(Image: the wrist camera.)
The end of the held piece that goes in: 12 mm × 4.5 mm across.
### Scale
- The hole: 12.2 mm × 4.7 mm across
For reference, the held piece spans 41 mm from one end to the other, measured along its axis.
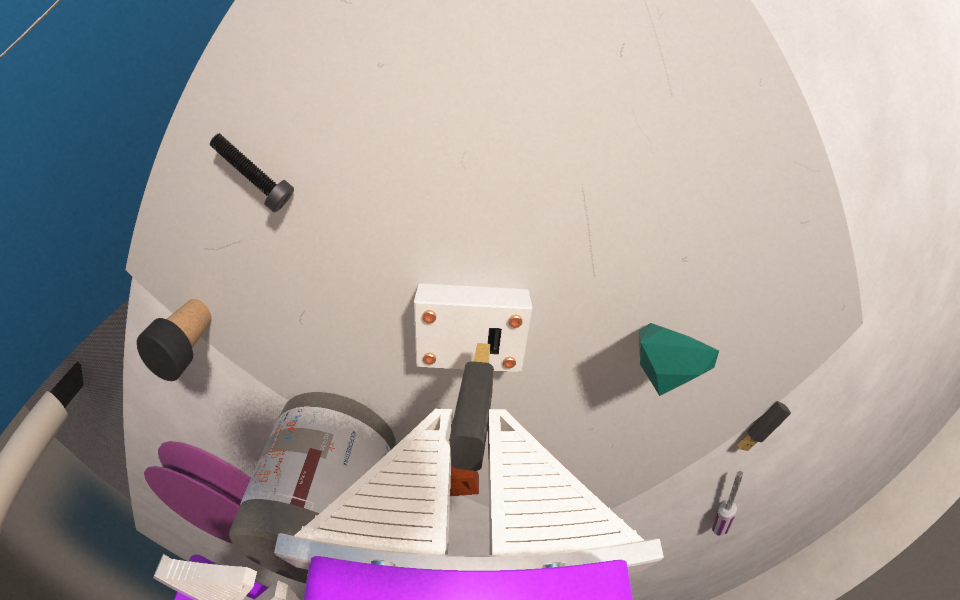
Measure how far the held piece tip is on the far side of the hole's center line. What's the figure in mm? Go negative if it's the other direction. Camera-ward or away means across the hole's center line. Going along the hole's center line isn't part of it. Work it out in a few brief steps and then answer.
Tip at (483, 356), hole at (493, 341)
Gap along the axis ≈ 9.4 mm
Pushed straight in, it lands at (482, 340)
Its miss has a component of 1.9 px to the near side
Scale that way ≈ 2.15 px/mm
Offset = 1.9 / 2.15 = 0.9 mm
Final answer: -0.9
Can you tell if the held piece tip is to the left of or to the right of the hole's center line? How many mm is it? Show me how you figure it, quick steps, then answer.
Tip at (483, 356), hole at (493, 341)
Gap along the axis ≈ 9.4 mm
Pushed straight in, it lands at (482, 340)
Its miss has a component of 11.0 px left
Scale that way ≈ 2.71 px/mm
Offset = 11.0 / 2.71 = 4.1 mm
Final answer: 4.1 mm left
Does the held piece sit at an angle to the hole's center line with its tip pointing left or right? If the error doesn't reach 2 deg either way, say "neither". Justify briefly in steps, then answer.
Tip at (483, 356)
30 mm back along its center line: (471, 422)
If it were straight, that would be at (484, 421)
The difference has a component of 13.1 px left
At about 3.46 px/mm, that's 13.1 / 3.46 = 3.8 mm
Its tail end leans asin(3.8 / 30) = 7° that way, so its tip points right
Final answer: Right
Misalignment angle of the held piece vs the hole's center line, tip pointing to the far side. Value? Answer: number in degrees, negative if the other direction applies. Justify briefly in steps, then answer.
If it were straight, the held piece would be seen about 40° from end-on
It's seen about 41° from end-on
Its tail end leans 41 - 40 = 1° to the far side, so its tip points to the near side
Final answer: -1
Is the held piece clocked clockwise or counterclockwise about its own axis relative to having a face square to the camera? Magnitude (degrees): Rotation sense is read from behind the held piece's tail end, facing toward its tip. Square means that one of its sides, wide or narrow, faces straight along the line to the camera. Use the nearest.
6 deg counterclockwise
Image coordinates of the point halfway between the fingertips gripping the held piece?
(470, 416)
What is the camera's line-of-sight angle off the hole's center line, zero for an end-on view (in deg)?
37
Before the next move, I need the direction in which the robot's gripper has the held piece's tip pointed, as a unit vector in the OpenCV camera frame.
[0.13, -0.52, 0.84]
